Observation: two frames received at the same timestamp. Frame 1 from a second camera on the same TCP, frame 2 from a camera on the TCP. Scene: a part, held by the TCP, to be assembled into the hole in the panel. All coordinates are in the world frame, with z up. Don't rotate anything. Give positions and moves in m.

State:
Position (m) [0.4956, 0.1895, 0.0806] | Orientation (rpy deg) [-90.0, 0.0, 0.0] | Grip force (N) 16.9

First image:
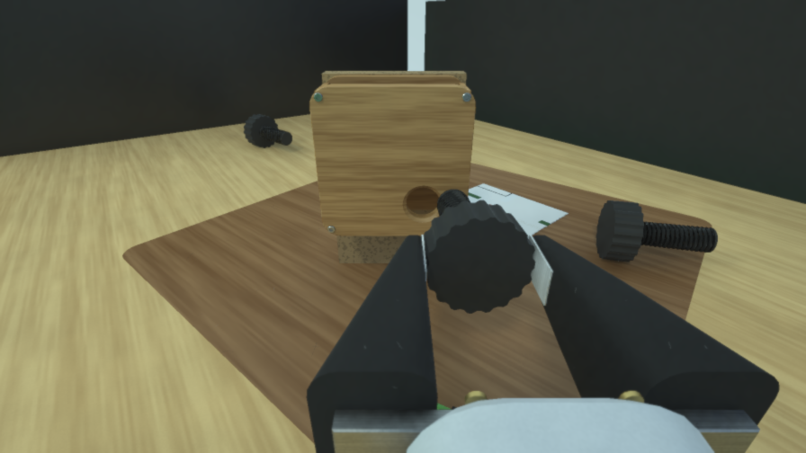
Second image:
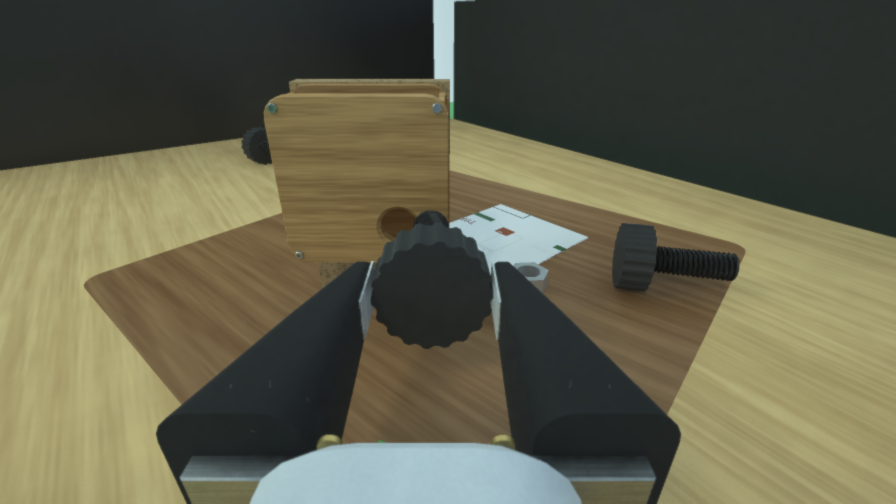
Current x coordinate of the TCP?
0.4956 m
